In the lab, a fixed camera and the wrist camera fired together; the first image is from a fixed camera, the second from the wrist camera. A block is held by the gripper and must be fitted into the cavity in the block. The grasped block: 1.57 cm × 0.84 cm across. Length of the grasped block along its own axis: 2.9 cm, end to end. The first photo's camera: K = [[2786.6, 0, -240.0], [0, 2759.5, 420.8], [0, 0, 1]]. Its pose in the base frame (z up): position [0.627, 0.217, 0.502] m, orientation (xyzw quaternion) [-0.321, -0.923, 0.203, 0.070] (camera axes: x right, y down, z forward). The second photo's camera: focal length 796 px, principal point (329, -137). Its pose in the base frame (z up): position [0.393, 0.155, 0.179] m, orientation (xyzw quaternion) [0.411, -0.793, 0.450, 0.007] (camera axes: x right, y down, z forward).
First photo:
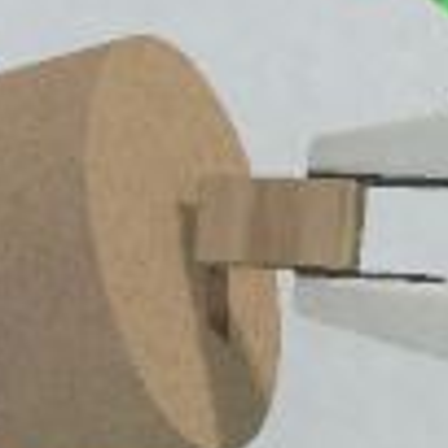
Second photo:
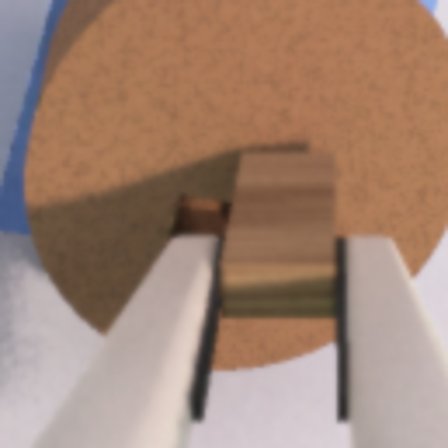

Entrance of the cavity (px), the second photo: (220, 229)
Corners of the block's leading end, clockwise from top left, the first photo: (201, 177), (217, 183), (208, 262), (192, 257)

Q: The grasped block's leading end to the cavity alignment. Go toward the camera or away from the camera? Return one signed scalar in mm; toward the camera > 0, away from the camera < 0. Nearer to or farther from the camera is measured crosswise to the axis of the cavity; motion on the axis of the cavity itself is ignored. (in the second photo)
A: -7.5

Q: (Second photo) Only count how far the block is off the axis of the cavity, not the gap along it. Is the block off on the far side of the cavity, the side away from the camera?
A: No
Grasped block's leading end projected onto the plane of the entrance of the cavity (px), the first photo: (187, 224)
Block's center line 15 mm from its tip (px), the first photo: (282, 223)
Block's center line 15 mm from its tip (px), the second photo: (283, 228)
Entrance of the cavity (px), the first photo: (220, 293)
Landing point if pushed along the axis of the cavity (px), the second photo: (284, 162)

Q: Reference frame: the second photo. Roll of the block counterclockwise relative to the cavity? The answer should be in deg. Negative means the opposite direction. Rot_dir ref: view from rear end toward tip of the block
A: 18
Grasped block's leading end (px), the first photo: (204, 220)
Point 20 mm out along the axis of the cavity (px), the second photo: (236, 306)
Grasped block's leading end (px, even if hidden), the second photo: (288, 172)
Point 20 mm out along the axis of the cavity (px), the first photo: (320, 270)
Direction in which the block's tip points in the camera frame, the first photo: [-0.84, -0.08, 0.53]
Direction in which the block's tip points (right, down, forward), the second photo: [0.00, -0.19, 0.98]

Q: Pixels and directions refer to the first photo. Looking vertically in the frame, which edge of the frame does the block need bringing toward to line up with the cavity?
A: The bottom edge
